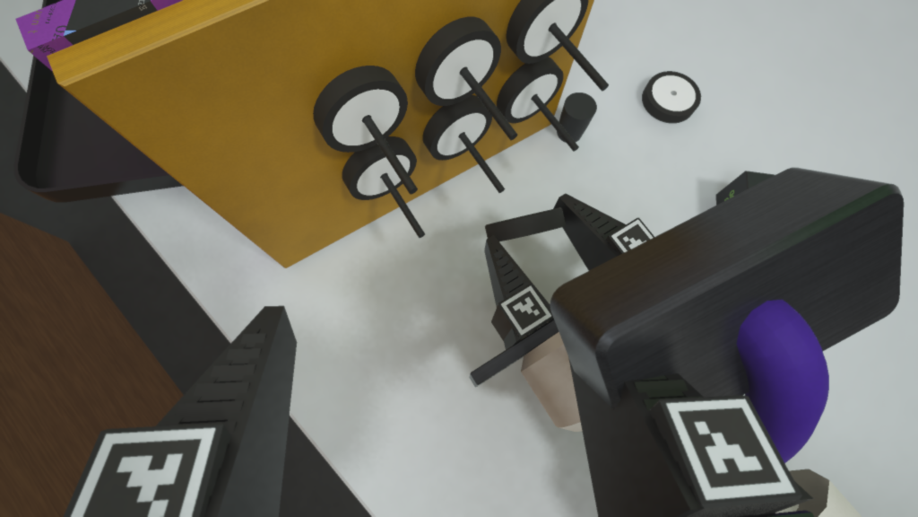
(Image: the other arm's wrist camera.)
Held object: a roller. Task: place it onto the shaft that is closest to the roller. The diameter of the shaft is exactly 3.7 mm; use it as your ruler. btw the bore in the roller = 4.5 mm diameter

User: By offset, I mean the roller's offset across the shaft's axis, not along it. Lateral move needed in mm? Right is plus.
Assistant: -1.0 mm
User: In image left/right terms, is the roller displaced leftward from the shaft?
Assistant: No
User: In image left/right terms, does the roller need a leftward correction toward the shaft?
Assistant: Yes
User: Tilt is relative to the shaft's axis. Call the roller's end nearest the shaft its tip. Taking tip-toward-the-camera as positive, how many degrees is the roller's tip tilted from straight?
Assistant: 15 degrees
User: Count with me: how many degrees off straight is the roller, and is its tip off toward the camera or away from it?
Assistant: 15 degrees, toward the camera.
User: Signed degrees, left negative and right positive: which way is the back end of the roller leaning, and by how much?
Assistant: -23°
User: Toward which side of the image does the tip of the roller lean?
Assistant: Right
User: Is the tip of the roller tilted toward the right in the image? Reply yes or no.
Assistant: yes
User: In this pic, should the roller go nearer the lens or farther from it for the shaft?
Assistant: Farther
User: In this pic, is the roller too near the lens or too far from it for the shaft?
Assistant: Too near
